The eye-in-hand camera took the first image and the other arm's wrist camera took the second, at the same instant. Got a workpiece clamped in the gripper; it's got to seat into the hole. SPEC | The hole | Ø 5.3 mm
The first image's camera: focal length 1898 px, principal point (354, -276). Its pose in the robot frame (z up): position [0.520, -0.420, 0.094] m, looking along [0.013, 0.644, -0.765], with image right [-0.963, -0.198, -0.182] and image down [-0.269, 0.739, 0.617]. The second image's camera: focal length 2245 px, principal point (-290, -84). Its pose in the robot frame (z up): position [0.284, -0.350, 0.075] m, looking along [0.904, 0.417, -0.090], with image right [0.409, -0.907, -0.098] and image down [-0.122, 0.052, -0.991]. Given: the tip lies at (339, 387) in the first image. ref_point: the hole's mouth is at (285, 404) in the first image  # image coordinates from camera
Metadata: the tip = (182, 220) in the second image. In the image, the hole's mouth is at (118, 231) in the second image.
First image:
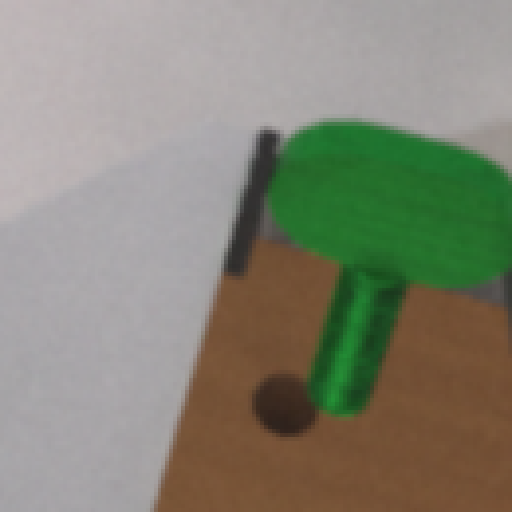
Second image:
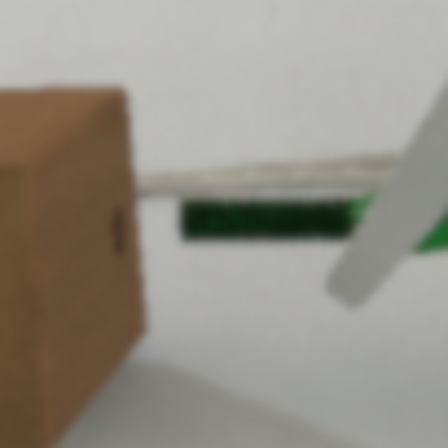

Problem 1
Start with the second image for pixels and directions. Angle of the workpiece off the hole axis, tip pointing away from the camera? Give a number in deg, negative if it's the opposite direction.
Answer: -2
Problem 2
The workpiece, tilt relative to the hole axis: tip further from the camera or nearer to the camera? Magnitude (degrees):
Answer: Nearer, 2 deg
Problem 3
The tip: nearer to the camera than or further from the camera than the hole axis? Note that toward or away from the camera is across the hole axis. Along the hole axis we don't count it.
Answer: Nearer
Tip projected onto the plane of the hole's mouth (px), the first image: (320, 439)
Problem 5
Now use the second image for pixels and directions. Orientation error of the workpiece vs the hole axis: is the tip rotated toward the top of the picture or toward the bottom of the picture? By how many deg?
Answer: Down, 1 deg
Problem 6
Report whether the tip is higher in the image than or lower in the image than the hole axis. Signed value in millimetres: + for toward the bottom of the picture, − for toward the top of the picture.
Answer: -1.2
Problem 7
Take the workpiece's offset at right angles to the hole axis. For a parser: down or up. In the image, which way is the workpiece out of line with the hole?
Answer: up
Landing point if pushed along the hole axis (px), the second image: (110, 220)
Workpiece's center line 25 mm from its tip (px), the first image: (402, 185)
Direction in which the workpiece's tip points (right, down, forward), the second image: [-0.92, 0.06, 0.39]
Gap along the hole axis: 7.6 mm
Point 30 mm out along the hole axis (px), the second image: (412, 233)
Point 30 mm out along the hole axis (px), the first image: (365, 173)
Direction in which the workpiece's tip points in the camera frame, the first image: [-0.16, 0.75, 0.65]
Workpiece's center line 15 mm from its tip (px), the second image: (331, 219)
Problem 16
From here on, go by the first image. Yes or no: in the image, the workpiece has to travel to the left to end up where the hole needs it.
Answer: Yes
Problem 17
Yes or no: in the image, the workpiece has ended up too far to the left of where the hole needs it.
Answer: No
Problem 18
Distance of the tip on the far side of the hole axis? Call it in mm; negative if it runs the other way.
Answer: -1.7
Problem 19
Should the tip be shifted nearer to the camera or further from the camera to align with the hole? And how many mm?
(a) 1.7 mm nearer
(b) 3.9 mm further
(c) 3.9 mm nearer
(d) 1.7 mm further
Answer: d
